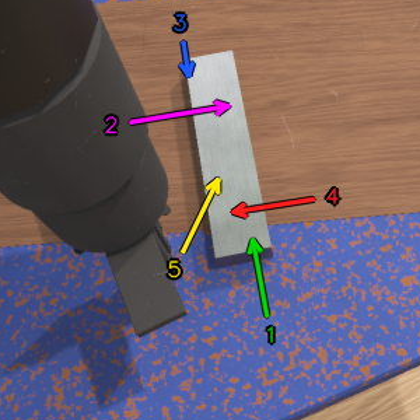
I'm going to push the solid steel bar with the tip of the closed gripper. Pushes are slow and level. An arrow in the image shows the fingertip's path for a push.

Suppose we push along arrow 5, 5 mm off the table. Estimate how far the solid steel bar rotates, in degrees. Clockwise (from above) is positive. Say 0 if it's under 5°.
-14
